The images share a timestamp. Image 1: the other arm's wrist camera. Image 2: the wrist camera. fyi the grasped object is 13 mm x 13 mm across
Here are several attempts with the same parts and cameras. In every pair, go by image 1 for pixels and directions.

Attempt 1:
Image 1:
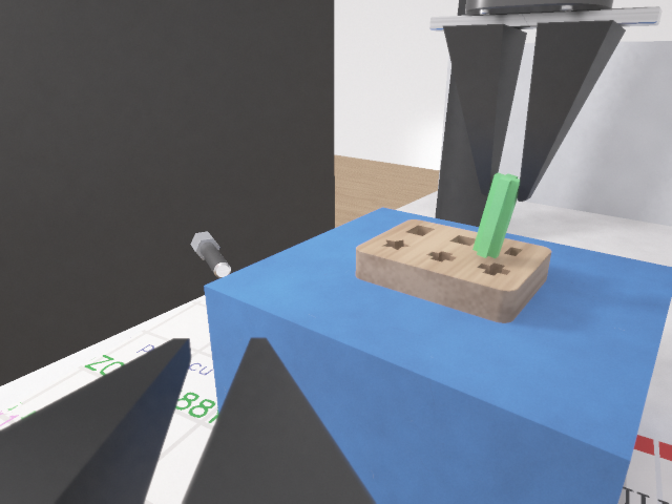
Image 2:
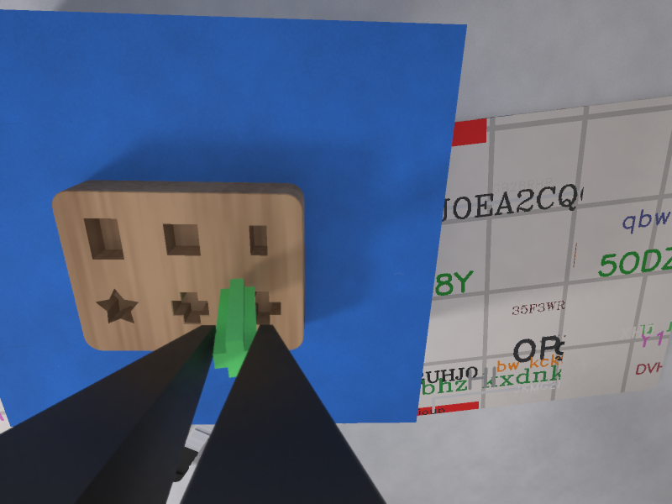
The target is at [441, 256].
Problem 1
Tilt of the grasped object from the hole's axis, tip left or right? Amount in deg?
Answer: left, 8.7°
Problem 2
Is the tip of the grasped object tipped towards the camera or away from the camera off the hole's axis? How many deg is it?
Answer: away, 3.5°
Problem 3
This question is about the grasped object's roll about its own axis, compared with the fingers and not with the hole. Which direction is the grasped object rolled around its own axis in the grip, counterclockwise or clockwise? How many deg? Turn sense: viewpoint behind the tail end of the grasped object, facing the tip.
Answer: 0.0°
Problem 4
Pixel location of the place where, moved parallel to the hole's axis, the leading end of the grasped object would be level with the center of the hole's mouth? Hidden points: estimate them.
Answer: [484, 259]
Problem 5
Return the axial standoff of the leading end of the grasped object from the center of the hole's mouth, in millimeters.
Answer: 4.0 mm

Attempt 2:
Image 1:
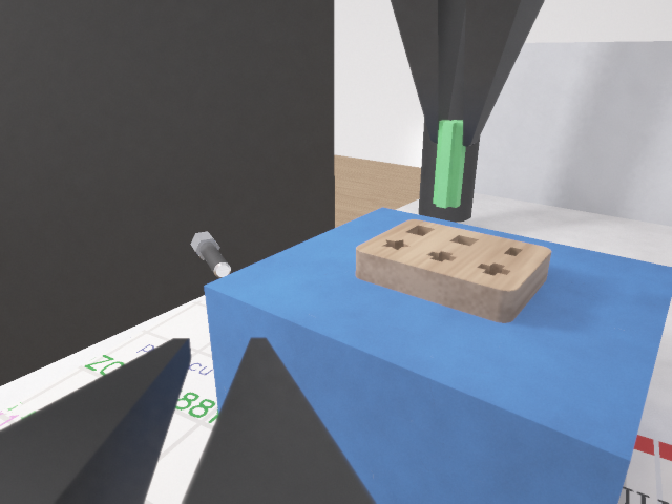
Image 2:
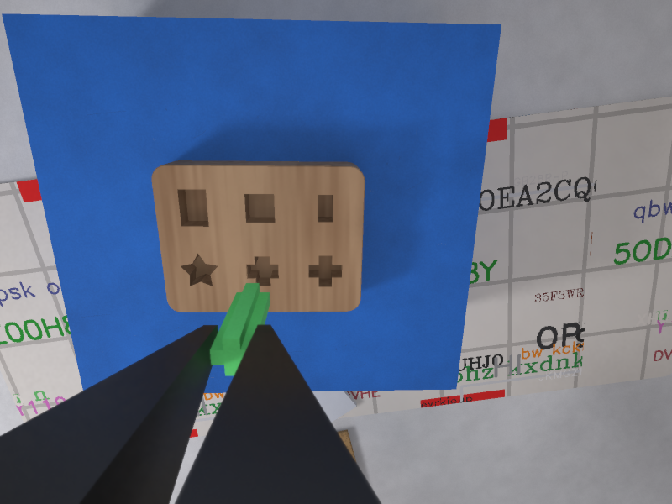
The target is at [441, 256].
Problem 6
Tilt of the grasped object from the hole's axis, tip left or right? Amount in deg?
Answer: 0.0°
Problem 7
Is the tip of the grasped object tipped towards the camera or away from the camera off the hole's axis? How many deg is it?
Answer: 0.0°
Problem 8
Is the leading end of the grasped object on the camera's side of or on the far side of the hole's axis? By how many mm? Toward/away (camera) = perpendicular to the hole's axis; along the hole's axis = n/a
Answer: 0.0 mm
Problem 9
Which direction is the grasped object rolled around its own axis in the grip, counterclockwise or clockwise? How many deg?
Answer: 0.0°
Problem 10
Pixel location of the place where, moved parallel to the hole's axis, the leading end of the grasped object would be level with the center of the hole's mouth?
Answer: [441, 256]
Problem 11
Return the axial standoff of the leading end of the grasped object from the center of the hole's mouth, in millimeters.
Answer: 29.3 mm

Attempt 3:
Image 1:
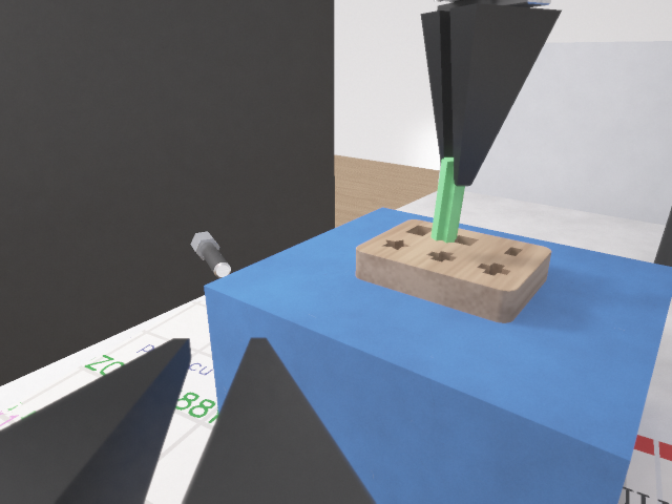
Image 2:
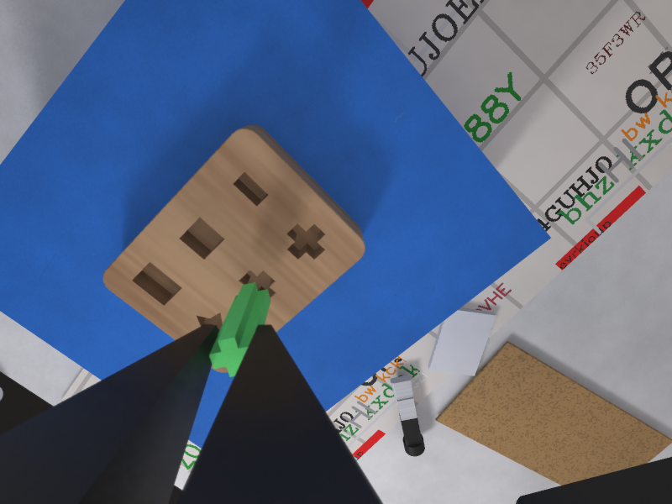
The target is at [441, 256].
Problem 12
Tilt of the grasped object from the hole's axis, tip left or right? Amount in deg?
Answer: left, 3.3°
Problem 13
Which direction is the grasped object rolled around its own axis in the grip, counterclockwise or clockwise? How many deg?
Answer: counterclockwise, 12.1°
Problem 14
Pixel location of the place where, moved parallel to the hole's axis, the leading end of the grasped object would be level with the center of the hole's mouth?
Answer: [442, 256]
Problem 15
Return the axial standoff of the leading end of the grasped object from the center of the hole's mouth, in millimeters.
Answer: 10.4 mm

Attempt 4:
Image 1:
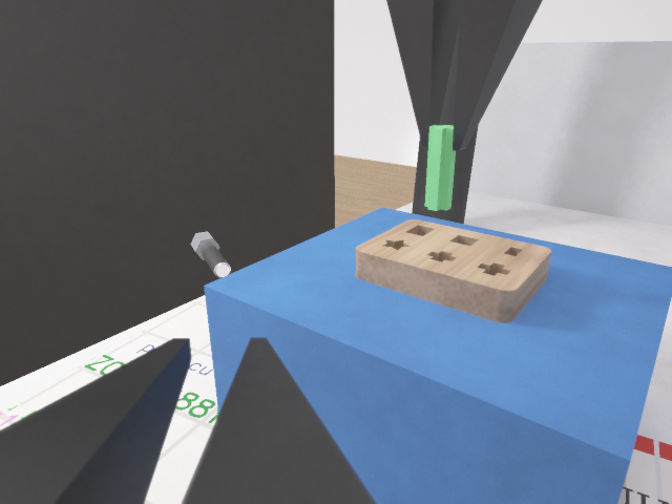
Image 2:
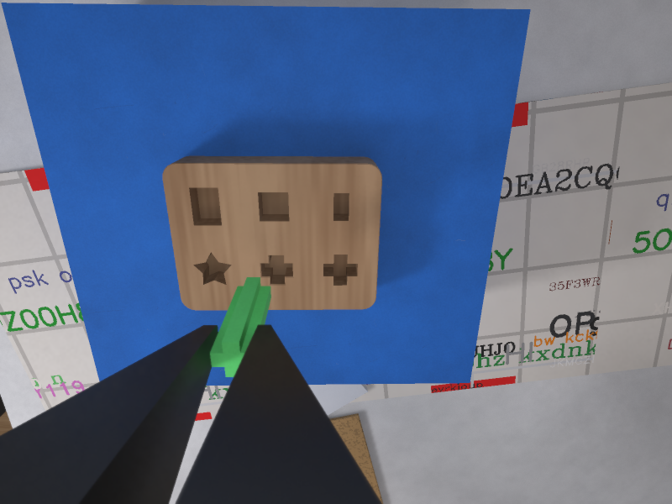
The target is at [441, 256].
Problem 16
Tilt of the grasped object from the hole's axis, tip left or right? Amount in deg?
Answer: right, 0.6°
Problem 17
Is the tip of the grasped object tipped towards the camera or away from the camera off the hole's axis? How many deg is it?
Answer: away, 1.1°
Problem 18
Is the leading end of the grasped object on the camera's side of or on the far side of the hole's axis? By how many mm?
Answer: far side, 4.9 mm
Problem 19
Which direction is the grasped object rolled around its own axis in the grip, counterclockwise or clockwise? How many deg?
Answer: 0.0°
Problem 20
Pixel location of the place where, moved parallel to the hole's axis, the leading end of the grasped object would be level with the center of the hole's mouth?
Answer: [434, 252]
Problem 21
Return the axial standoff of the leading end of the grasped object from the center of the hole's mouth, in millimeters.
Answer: 26.1 mm

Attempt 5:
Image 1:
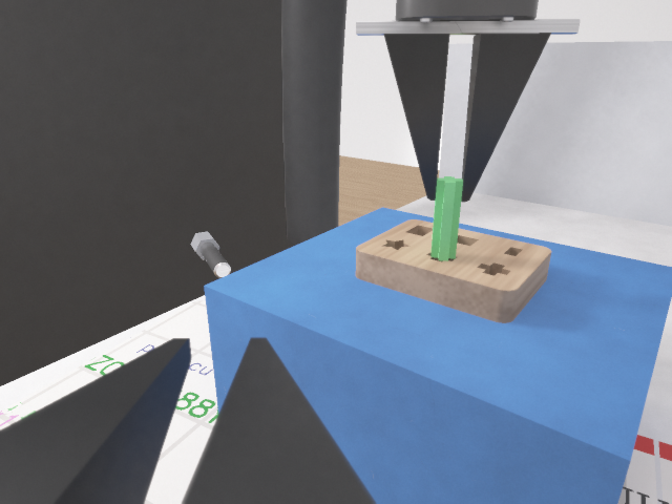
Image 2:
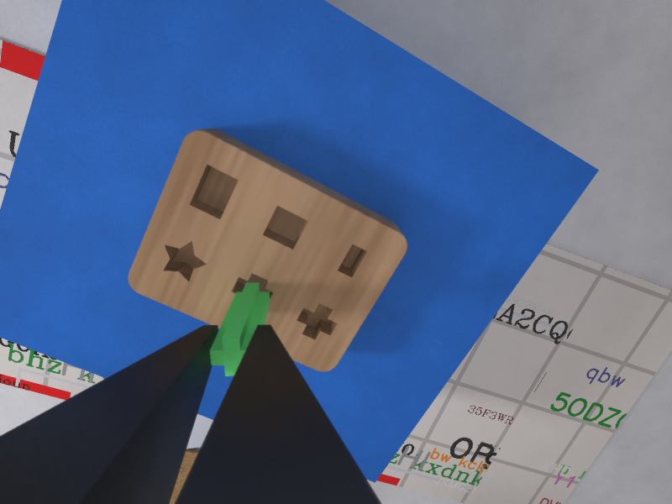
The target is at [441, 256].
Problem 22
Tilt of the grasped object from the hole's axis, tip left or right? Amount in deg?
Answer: 0.0°
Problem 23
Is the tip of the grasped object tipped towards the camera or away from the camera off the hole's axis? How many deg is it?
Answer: away, 0.2°
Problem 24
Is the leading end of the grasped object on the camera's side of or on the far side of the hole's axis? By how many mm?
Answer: camera's side, 2.0 mm
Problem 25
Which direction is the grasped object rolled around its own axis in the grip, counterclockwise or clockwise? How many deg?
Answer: 0.0°
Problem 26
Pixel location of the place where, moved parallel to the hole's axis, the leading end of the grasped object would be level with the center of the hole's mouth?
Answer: [442, 257]
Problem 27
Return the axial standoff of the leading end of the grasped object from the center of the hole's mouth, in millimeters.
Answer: 0.7 mm

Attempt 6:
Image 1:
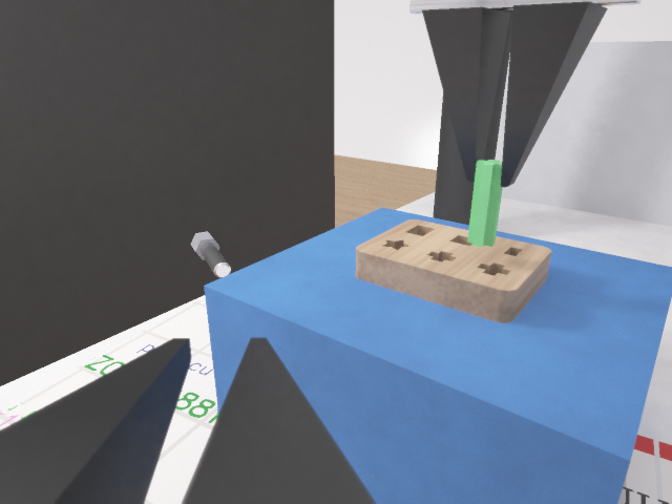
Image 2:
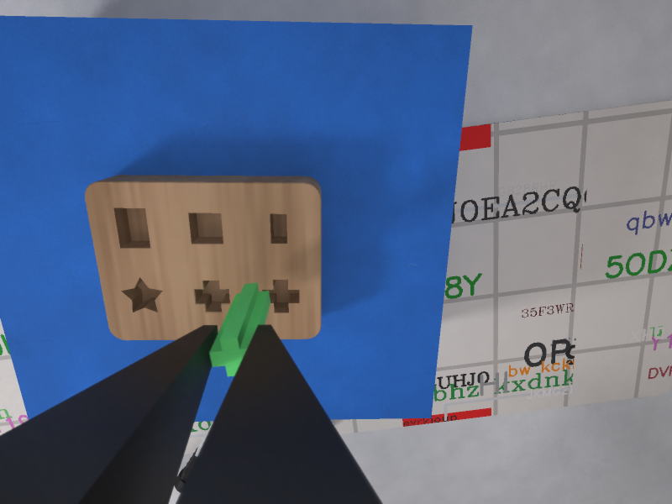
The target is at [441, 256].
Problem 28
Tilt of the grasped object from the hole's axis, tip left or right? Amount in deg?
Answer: left, 0.3°
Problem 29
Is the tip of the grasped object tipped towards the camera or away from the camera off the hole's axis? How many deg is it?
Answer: towards, 0.2°
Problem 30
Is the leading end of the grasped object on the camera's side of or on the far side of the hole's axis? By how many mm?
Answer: camera's side, 3.1 mm
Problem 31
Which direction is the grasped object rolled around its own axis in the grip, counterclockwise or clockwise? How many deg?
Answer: counterclockwise, 5.8°
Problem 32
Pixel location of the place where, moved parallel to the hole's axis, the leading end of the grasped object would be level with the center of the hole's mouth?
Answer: [478, 261]
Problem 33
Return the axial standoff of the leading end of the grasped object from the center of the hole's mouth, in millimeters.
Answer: 10.8 mm
